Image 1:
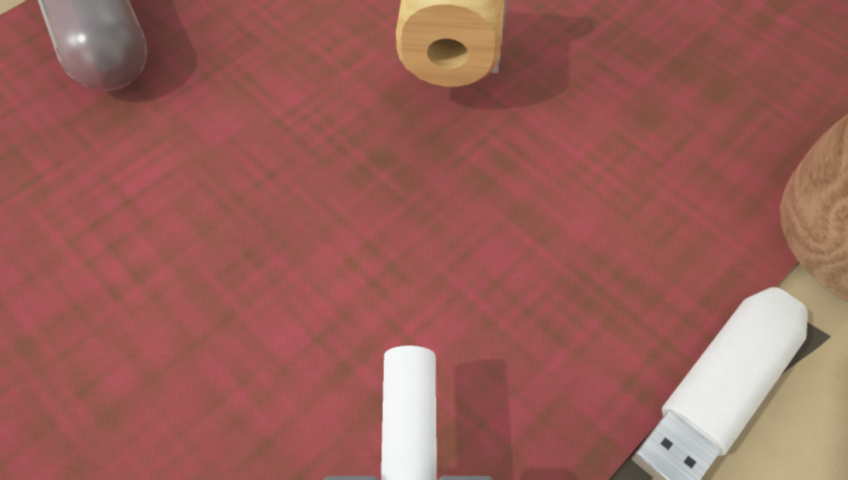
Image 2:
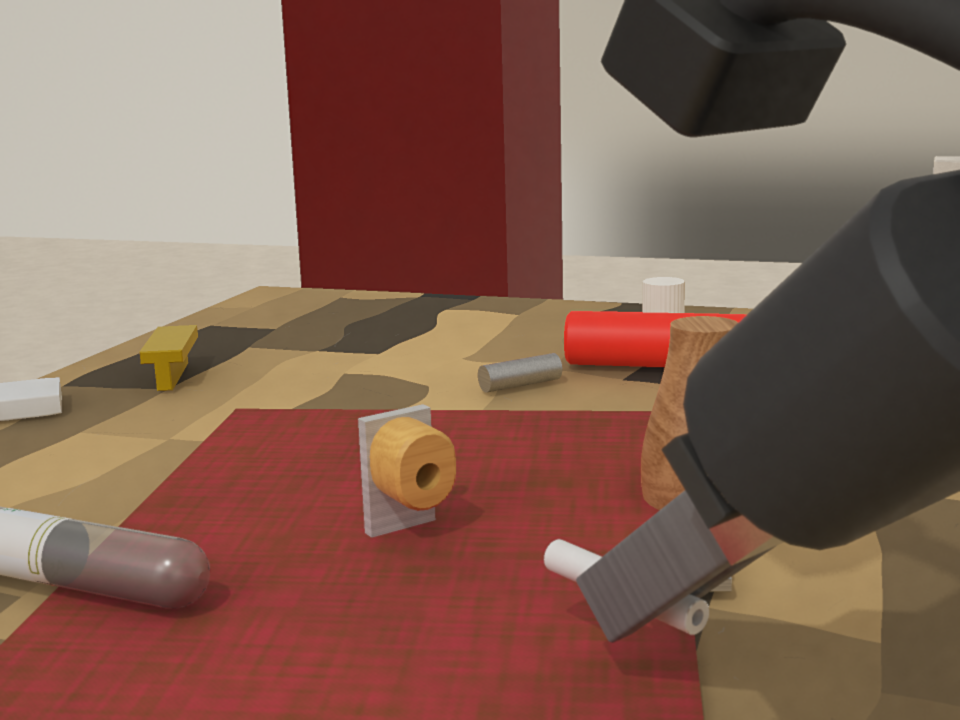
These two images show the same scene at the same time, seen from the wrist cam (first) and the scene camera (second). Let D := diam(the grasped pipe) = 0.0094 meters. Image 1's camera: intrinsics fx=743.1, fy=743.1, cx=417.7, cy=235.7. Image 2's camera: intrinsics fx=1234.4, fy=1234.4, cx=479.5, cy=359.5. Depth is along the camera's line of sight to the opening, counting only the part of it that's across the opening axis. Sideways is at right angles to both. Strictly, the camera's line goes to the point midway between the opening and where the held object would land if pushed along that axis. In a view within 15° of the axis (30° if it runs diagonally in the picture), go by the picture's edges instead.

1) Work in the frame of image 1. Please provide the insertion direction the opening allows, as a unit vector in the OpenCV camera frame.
[0.11, -0.86, 0.50]

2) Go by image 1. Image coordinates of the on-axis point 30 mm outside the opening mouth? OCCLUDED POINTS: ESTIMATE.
[435, 157]

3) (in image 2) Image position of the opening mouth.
[428, 476]

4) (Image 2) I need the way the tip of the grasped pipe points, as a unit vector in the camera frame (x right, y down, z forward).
[-0.63, -0.18, 0.76]

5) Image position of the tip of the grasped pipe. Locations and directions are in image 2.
[556, 555]

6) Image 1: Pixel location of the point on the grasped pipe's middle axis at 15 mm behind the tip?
[409, 436]

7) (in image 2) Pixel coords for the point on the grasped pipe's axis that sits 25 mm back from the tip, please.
[617, 582]

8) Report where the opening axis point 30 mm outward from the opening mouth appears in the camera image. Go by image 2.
[475, 503]

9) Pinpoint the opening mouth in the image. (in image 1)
[447, 53]

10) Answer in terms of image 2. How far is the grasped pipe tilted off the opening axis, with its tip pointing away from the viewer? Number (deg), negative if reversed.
-4.6

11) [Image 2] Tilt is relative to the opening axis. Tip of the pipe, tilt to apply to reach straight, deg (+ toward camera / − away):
-4.6°

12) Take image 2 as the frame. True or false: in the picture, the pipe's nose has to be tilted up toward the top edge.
True

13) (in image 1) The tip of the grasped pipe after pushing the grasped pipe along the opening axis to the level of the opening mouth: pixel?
[445, 59]

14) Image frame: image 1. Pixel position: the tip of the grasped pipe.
[409, 355]

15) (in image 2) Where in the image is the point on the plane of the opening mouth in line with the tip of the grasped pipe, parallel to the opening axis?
[427, 482]
